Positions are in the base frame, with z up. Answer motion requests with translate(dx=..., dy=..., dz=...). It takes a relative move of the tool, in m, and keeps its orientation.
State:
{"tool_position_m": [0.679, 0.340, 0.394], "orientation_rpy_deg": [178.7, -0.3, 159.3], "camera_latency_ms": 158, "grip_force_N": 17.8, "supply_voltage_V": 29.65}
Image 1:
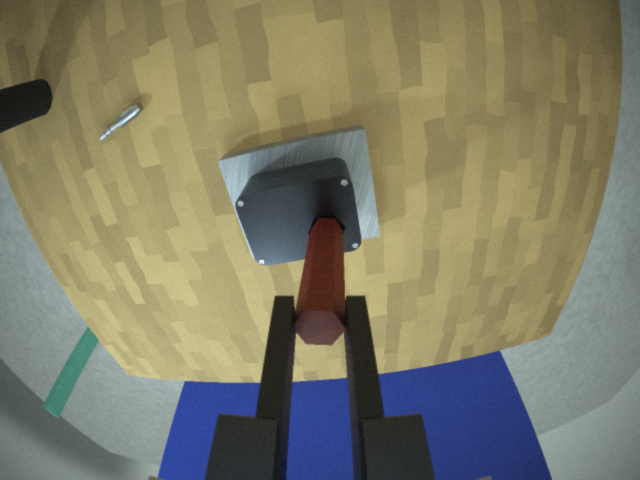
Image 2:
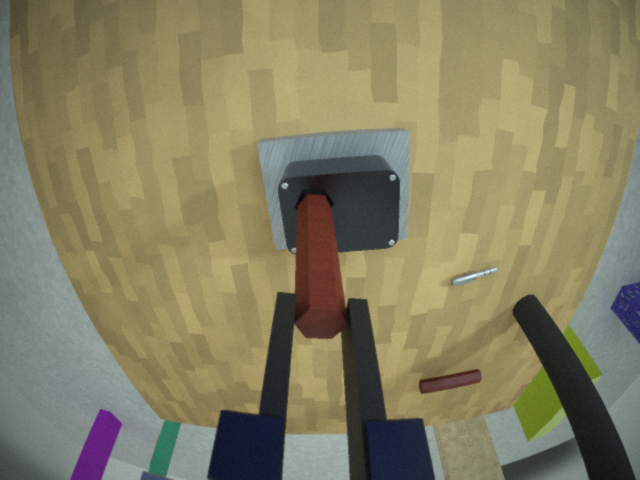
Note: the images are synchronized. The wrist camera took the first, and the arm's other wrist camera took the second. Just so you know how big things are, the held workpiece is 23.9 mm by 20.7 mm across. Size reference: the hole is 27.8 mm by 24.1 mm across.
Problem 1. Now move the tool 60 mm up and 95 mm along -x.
translate(dx=-0.095, dy=0.000, dz=0.060)

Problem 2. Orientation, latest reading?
[178.7, -0.3, 159.3]

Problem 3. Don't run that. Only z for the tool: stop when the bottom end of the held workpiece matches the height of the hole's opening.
translate(dx=0.000, dy=0.000, dz=-0.003)
